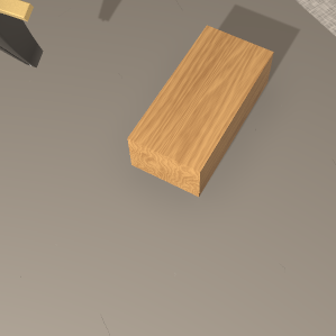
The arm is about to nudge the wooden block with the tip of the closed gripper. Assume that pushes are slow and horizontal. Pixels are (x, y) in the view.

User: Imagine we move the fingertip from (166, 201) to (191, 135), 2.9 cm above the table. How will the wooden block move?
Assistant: It slides along with almost no turn.
